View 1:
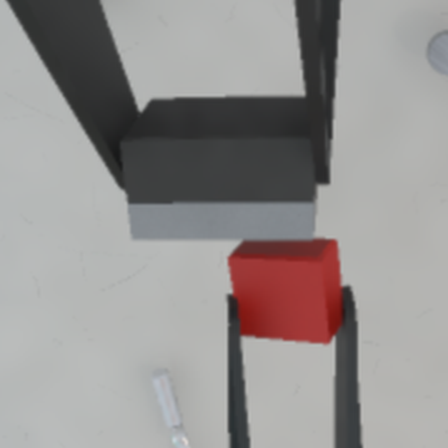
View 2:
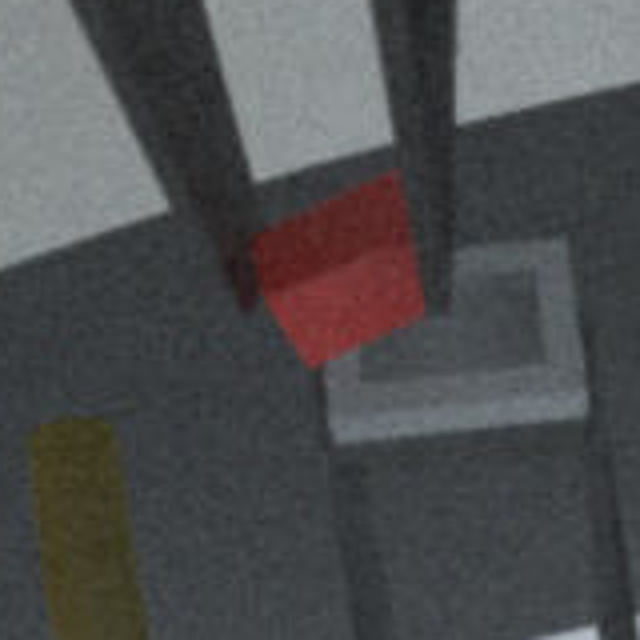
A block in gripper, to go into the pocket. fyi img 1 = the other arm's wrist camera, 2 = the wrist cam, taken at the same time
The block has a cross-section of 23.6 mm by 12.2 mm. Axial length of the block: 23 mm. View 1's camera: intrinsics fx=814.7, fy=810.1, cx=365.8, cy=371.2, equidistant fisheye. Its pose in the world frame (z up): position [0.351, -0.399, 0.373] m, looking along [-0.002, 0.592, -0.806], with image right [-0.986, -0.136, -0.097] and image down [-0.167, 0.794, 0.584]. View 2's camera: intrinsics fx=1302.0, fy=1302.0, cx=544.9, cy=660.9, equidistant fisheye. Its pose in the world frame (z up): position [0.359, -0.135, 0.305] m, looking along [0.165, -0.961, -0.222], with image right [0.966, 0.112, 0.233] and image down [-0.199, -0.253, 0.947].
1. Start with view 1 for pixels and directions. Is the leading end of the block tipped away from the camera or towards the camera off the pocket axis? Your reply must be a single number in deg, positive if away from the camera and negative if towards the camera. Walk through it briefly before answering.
Leading end at (282, 245)
20 mm back along its center line: (291, 318)
If it were straight, that would be at (284, 316)
The difference has a component of 3.0 px towards the camera
At about 2.17 px/mm, that's 3.0 / 2.17 = 1.4 mm
Its rear end leans asin(1.4 / 20) = 4° that way, so its leading end points away from the camera
=> 4
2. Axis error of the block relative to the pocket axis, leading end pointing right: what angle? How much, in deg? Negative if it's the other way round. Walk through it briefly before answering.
Leading end at (282, 245)
20 mm back along its center line: (291, 318)
If it were straight, that would be at (284, 316)
The difference has a component of 7.4 px right
At about 4.03 px/mm, that's 7.4 / 4.03 = 1.8 mm
Its rear end leans asin(1.8 / 20) = 5° that way, so its leading end points left
=> -5
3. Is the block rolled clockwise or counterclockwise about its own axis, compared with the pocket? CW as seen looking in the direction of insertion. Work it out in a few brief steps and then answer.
Across its leading end, its midline runs from (240, 243) to (325, 247)
Matched to the pocket, that would run from (236, 249) to (328, 241)
So it's rolled about 18° counterclockwise
=> Counterclockwise
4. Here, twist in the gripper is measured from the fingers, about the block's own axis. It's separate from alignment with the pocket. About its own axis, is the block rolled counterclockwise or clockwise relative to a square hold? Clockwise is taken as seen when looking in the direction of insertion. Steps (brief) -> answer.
Across its leading end, its midline runs from (240, 243) to (325, 247)
Square in the fingers, that would run from (236, 252) to (327, 239)
So it's rolled about 26° counterclockwise
=> Counterclockwise
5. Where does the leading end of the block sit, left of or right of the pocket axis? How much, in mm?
Right, 11.9 mm
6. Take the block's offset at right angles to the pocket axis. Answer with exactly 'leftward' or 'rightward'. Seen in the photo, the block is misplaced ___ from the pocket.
rightward
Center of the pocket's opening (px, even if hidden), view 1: (229, 212)
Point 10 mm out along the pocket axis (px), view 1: (231, 250)
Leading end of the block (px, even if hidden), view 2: (367, 305)
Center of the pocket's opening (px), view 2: (449, 325)
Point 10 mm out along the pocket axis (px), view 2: (445, 293)
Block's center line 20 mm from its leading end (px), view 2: (337, 245)
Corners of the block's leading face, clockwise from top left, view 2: (291, 309), (420, 248), (446, 302), (315, 363)
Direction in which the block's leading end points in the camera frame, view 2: [0.09, 0.17, 0.98]
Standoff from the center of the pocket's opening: 8.8 mm
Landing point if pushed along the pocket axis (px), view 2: (374, 332)
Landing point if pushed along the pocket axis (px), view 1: (281, 211)
